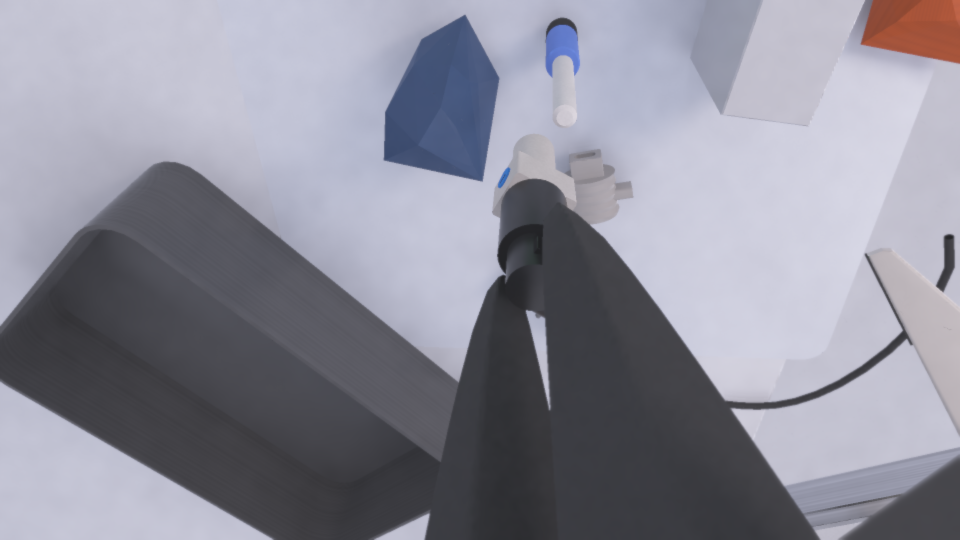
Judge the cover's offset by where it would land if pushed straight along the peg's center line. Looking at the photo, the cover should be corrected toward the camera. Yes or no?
Yes

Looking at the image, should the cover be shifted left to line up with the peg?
No

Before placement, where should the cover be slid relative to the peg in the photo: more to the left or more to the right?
It should be slid more to the right.

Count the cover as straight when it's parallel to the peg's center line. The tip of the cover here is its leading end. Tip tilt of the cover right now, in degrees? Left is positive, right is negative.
+2°

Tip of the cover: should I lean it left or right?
Right.

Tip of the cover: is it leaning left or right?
Left.
